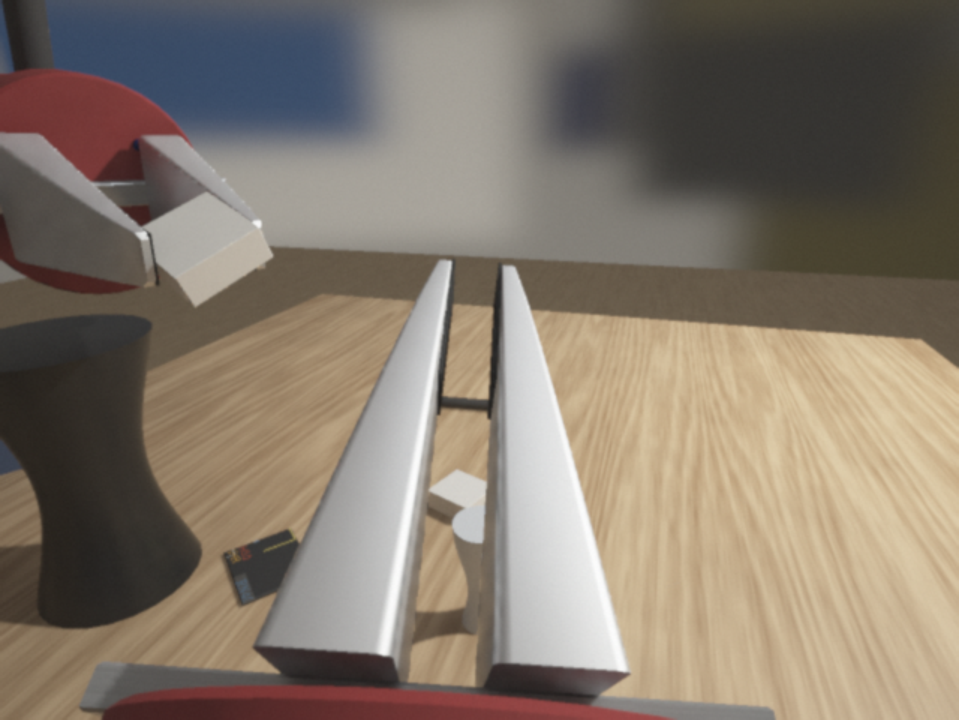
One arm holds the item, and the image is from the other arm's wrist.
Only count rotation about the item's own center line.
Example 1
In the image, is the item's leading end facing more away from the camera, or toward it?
toward
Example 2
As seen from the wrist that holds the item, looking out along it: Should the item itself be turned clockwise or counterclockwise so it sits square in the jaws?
counterclockwise
